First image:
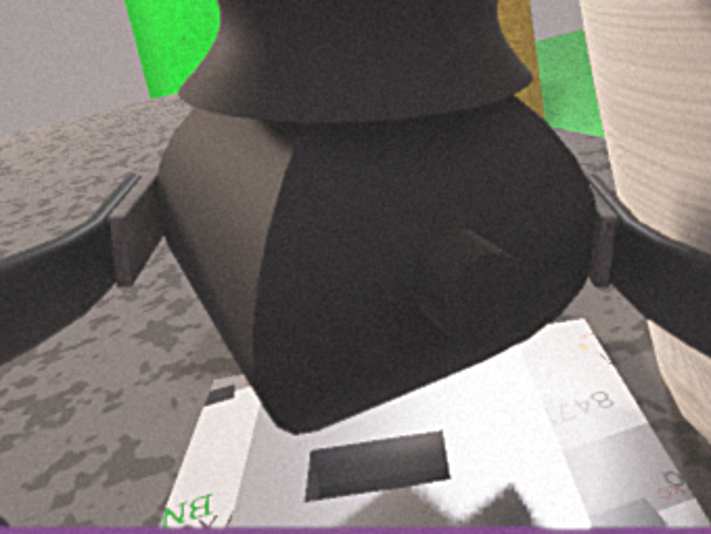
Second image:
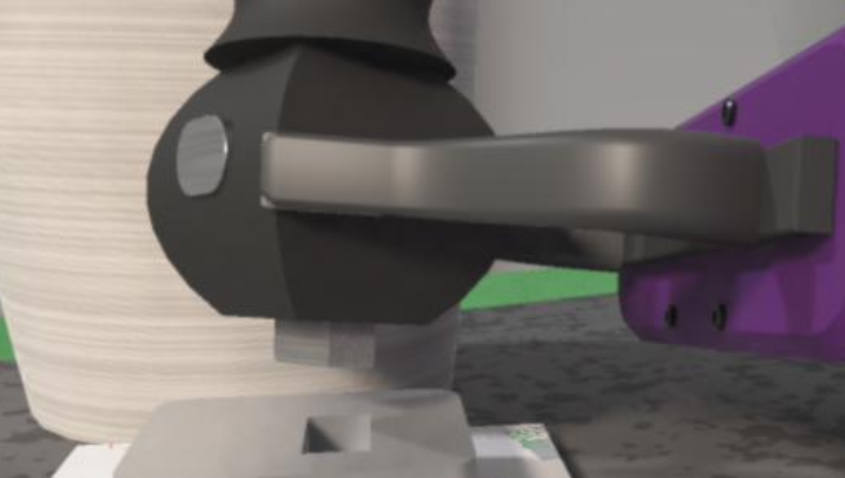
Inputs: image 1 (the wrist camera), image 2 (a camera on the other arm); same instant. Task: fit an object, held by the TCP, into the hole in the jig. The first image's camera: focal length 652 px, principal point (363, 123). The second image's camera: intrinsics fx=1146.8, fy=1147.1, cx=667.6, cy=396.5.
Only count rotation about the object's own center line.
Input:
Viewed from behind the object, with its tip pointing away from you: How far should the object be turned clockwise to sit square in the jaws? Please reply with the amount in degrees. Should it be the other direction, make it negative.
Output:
30
